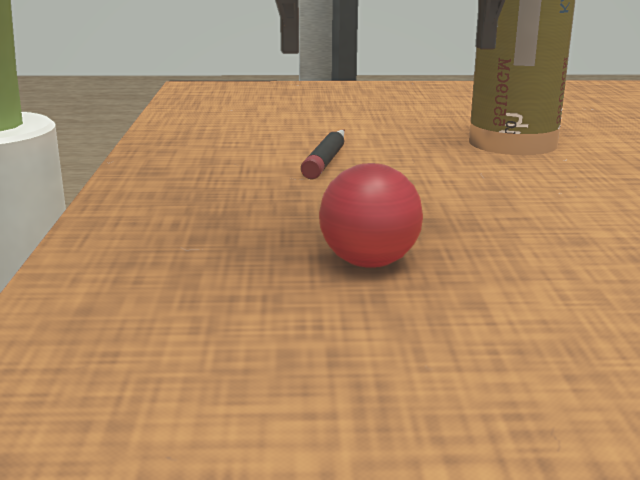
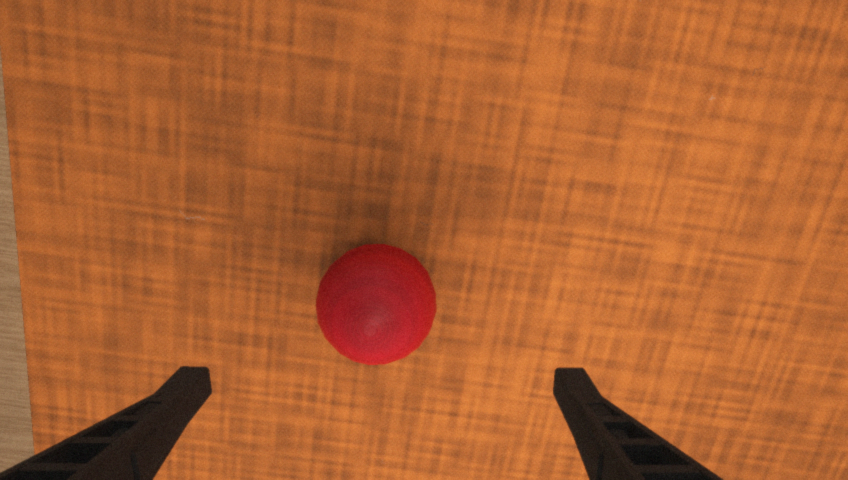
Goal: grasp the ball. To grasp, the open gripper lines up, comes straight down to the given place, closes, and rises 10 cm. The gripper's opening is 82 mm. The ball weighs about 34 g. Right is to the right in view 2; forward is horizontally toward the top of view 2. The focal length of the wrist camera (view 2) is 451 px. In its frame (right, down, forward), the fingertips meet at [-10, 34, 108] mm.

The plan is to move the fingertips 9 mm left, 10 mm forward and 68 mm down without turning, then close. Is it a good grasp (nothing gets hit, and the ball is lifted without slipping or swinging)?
No.

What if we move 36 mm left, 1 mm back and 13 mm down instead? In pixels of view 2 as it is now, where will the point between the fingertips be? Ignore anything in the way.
[254, 355]

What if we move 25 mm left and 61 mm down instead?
[330, 288]

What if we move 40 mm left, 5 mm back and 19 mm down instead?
[249, 358]

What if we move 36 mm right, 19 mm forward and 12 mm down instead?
[527, 288]

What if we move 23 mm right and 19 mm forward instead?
[481, 306]

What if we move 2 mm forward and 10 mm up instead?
[377, 399]

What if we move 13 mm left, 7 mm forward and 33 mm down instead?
[350, 299]

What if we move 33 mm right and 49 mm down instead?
[492, 301]
